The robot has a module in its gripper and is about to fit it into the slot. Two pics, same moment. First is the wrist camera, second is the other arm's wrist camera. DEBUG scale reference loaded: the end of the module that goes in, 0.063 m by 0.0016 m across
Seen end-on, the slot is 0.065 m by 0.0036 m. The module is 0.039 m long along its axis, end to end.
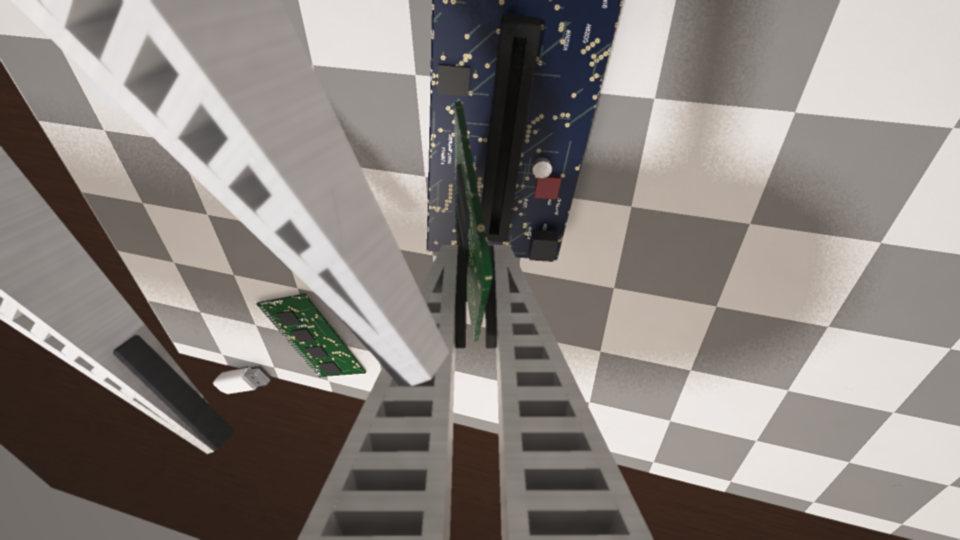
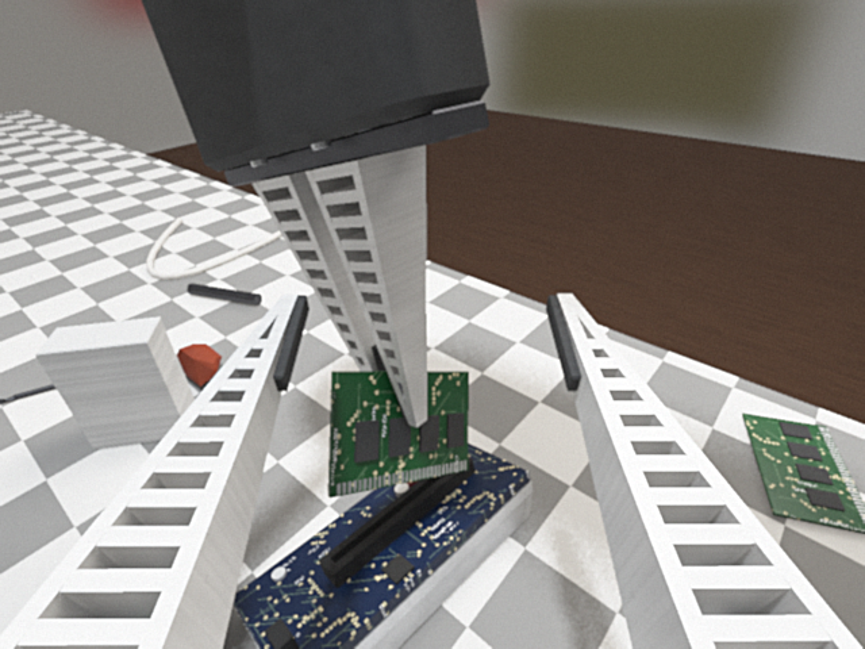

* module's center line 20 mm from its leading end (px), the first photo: [469, 244]
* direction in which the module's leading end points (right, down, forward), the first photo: [-0.16, -0.94, 0.31]
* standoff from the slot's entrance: 20 mm

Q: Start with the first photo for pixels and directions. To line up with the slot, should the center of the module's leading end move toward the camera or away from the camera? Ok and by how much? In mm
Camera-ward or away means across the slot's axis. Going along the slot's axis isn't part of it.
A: 4 mm away

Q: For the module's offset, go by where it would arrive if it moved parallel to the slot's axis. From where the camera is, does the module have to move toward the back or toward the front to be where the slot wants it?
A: back
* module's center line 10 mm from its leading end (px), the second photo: [407, 453]
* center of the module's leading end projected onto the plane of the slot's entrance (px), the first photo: [460, 139]
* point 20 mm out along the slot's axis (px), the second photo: [389, 464]

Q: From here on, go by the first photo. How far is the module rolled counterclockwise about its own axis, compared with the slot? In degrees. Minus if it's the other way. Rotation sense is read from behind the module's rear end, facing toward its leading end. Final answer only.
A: +5

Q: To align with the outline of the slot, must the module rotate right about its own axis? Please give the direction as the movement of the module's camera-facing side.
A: yes
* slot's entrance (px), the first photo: [505, 150]
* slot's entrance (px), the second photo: [401, 504]
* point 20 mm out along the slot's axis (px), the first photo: [507, 186]

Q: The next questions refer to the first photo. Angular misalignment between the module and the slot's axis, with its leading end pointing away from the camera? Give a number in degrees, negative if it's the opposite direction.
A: -29
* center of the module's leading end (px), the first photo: [457, 176]

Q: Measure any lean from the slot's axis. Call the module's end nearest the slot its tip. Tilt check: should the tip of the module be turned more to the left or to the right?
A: right

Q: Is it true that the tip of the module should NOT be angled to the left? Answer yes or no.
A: yes
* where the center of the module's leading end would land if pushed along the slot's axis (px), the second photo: [419, 524]
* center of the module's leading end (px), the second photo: [406, 482]

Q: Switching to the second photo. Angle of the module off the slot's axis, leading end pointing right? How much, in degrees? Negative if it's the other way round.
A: -19

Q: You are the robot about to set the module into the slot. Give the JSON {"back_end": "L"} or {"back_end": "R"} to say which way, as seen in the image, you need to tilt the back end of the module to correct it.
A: {"back_end": "L"}

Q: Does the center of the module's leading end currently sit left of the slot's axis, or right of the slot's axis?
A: right
